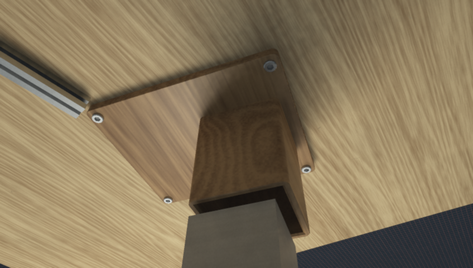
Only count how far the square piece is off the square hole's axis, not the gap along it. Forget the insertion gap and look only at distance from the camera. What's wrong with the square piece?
Too far from the camera.
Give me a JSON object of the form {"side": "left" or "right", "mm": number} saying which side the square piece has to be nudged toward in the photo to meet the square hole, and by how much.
{"side": "right", "mm": 4}
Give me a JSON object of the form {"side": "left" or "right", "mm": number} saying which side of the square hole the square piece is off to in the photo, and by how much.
{"side": "left", "mm": 4}
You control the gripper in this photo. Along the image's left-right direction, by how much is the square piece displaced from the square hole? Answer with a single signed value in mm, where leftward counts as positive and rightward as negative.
+4 mm
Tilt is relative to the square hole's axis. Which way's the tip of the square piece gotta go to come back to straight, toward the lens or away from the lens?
Toward
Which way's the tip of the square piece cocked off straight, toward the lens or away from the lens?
Away
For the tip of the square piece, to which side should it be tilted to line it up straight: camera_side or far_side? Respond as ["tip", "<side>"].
["tip", "camera_side"]
